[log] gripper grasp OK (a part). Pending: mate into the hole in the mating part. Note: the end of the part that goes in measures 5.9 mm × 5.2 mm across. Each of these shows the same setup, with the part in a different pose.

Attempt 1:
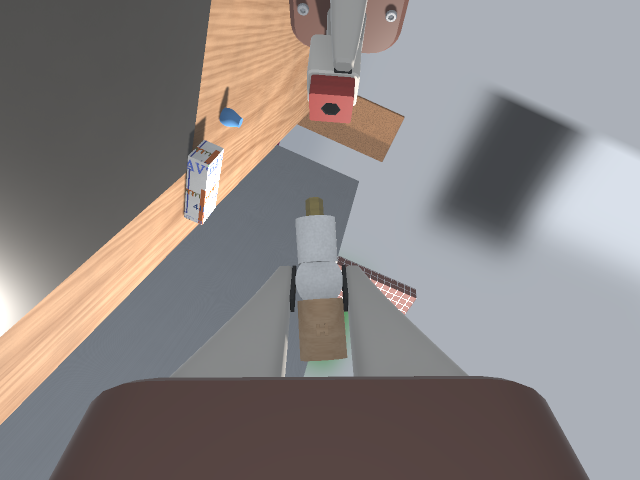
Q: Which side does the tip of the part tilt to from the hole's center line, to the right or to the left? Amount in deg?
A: left, 9°

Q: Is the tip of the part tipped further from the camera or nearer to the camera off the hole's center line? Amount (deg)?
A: nearer, 6°
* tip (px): (313, 199)

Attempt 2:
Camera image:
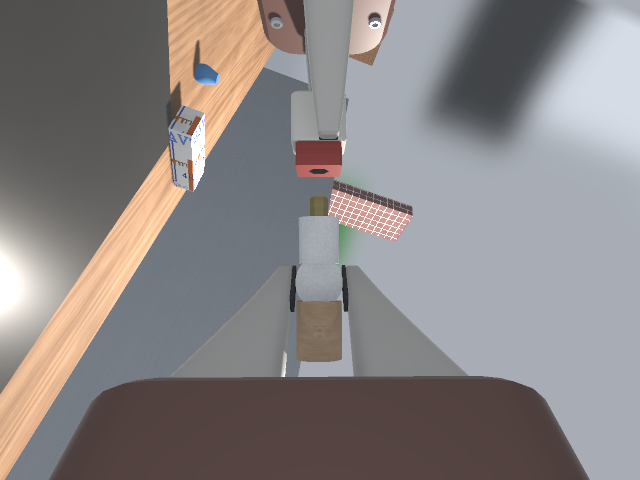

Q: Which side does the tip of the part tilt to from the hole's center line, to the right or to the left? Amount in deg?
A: 0°

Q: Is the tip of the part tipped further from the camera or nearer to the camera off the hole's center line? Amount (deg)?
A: 0°
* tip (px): (318, 197)

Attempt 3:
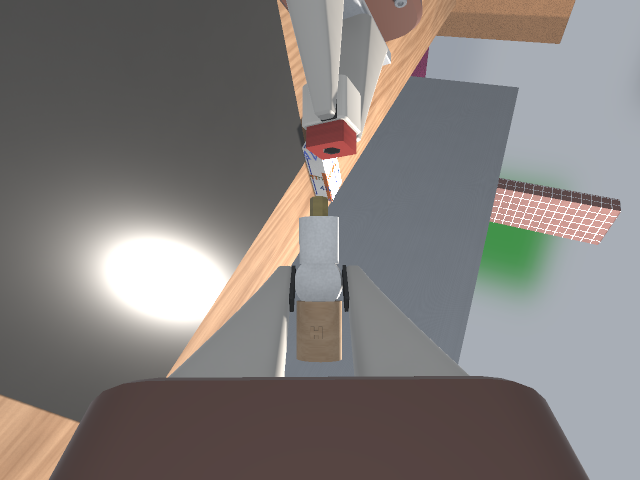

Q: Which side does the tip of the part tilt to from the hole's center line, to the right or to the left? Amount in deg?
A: left, 1°

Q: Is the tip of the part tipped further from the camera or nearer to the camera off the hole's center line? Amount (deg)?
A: nearer, 2°
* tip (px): (318, 197)

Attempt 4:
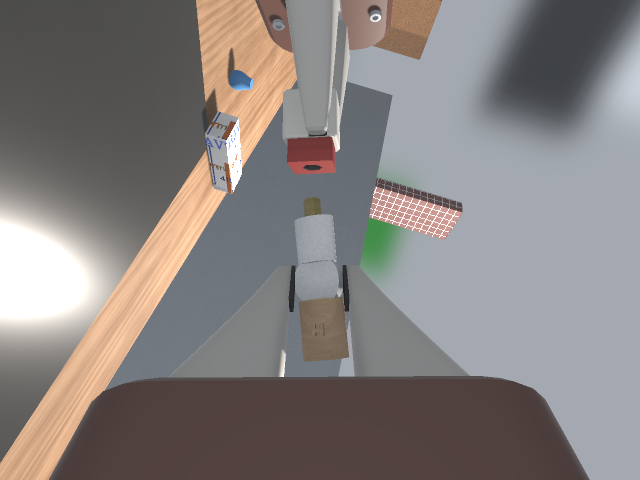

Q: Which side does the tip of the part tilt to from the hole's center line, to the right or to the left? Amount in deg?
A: left, 5°

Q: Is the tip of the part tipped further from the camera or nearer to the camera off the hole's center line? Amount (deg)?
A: further, 7°
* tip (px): (311, 199)

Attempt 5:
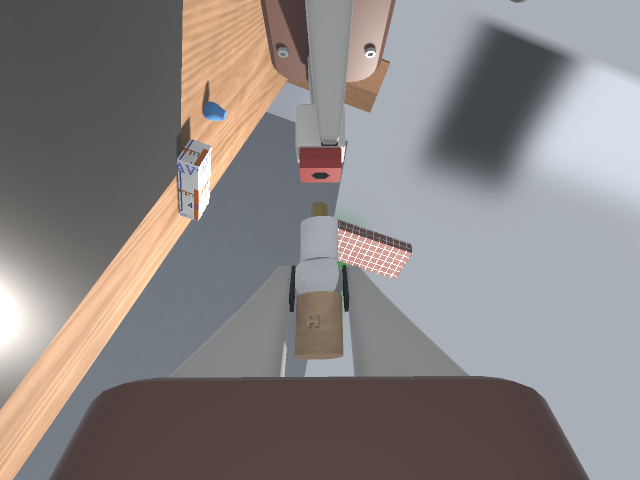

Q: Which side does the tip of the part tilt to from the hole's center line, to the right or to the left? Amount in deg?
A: 0°

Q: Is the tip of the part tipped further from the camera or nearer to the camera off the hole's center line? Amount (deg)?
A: further, 15°
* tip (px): (319, 205)

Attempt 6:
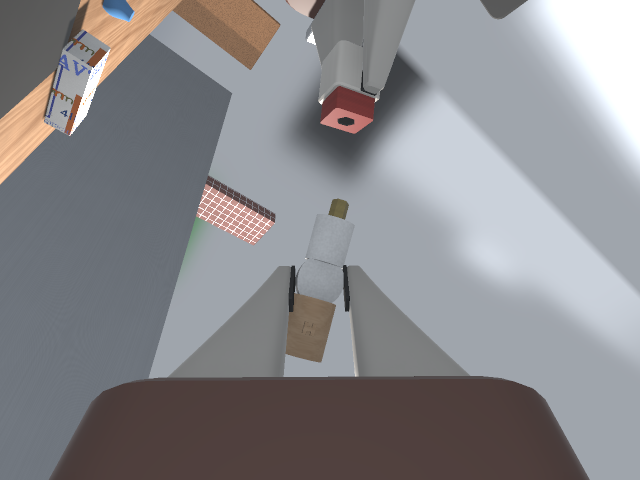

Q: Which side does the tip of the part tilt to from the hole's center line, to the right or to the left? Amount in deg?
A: right, 9°

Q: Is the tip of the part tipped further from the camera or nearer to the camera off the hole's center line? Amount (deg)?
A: further, 4°
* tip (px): (340, 201)

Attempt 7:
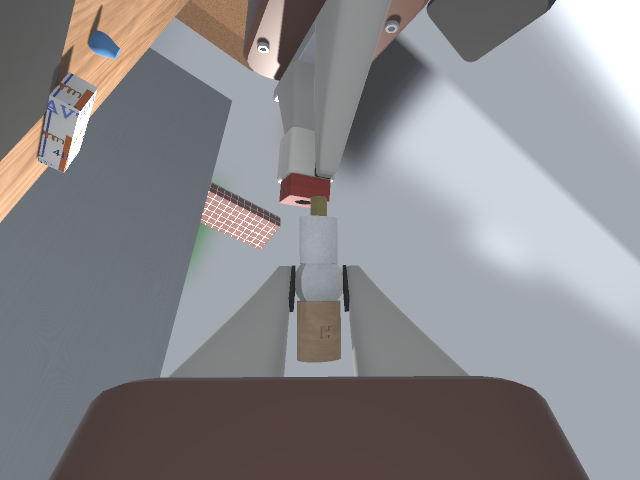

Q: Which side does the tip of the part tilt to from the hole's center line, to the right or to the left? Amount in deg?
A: left, 4°

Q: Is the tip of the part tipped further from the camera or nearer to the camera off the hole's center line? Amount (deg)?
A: nearer, 1°
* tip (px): (318, 197)

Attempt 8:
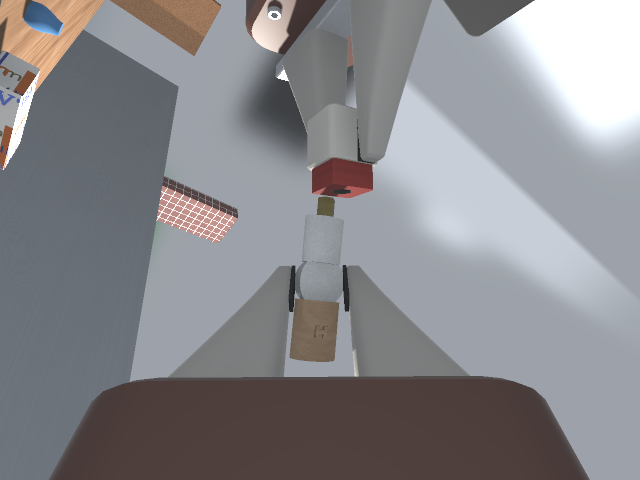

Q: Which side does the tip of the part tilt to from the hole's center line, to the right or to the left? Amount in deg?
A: right, 5°

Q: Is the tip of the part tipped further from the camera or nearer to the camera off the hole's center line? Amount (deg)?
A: further, 3°
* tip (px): (326, 198)
